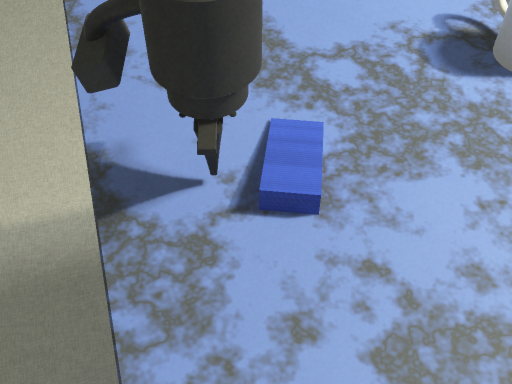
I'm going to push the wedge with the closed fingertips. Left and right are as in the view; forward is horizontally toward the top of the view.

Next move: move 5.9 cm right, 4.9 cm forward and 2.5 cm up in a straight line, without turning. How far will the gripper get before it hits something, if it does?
All the way
